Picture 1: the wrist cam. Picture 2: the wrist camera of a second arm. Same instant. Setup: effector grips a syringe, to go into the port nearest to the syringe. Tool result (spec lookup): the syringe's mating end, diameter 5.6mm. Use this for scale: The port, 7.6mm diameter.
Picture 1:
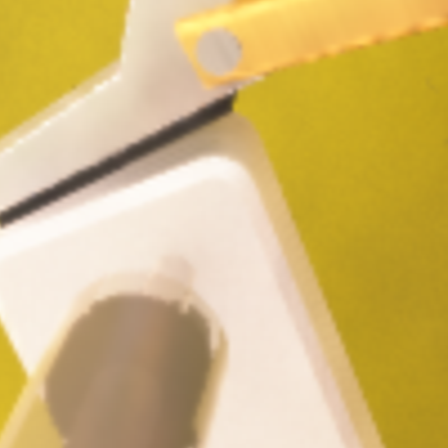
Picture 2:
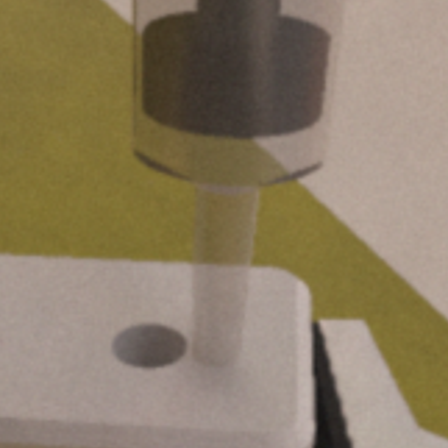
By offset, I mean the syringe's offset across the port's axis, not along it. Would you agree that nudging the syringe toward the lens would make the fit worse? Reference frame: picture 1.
Yes

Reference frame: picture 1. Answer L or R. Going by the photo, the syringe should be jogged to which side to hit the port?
R

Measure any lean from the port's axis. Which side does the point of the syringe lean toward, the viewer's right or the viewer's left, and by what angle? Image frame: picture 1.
The viewer's right, 4°

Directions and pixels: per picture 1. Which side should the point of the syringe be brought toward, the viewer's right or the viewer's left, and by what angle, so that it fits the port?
The viewer's left, 4°
